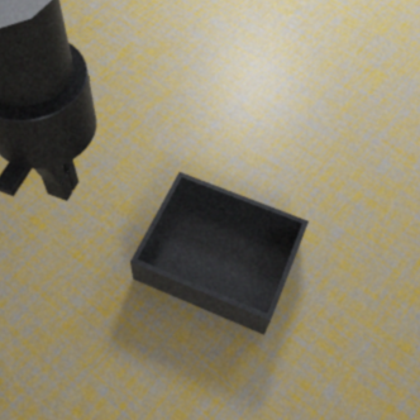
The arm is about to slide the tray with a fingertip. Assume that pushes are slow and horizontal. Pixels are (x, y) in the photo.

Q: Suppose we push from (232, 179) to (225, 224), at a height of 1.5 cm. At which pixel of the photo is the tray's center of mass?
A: (219, 253)

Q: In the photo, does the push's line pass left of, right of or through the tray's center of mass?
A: Through it

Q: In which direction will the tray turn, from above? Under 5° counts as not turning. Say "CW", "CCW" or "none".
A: none
